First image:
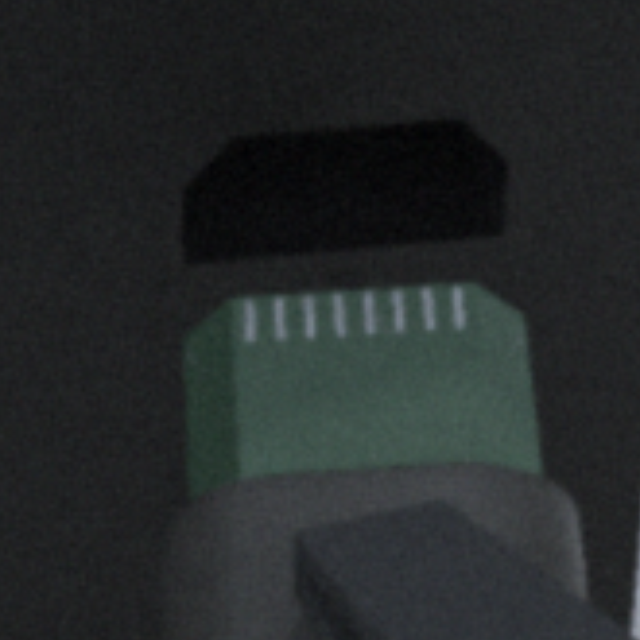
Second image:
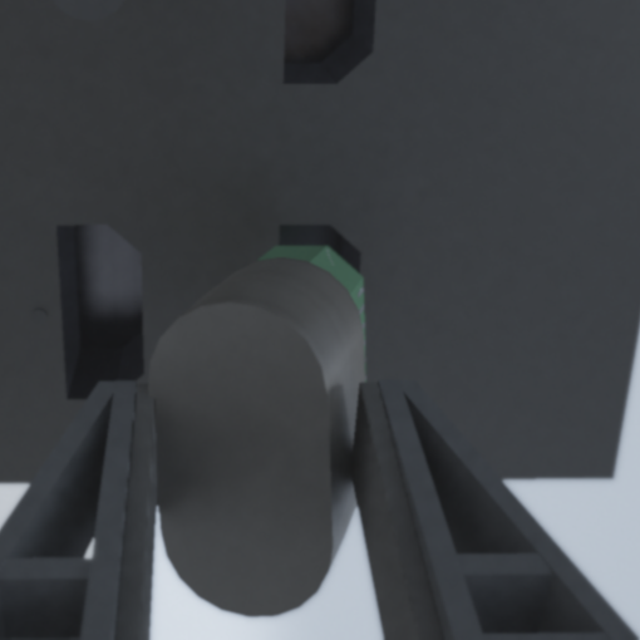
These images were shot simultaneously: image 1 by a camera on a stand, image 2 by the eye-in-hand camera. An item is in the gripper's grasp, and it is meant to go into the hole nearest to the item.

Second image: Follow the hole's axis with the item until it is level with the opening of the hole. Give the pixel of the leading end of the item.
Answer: [307, 294]
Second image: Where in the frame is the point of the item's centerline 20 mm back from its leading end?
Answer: [280, 408]
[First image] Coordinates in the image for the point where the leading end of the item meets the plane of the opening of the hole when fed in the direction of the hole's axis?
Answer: [308, 208]
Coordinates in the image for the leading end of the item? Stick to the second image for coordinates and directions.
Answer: [322, 348]
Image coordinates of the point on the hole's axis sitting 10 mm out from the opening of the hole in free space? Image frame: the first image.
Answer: [374, 262]
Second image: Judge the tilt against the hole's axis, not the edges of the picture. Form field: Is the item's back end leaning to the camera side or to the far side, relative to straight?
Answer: The back end leans 12.5° to the camera side.
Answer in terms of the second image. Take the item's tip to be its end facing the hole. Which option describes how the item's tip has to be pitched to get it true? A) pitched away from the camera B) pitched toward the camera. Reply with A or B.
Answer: B
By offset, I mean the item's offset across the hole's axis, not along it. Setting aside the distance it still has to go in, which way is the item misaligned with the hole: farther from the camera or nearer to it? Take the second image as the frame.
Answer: Nearer
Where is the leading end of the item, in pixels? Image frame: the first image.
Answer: [353, 332]
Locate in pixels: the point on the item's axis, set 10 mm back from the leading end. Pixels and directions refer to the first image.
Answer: [362, 450]
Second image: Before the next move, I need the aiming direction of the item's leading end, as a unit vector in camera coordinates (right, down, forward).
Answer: [0.29, -0.24, 0.93]
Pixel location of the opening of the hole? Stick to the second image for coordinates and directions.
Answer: [317, 314]
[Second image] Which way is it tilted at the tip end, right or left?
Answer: right
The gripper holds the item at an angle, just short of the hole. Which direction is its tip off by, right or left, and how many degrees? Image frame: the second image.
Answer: Right, 15.1 degrees
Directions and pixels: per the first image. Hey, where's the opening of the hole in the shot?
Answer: [346, 189]
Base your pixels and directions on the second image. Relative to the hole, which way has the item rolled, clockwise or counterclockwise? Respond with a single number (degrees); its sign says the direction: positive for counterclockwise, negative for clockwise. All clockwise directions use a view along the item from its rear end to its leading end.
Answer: 4.9
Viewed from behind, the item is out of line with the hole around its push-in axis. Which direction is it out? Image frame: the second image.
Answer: Counterclockwise
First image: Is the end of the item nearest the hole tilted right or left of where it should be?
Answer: right
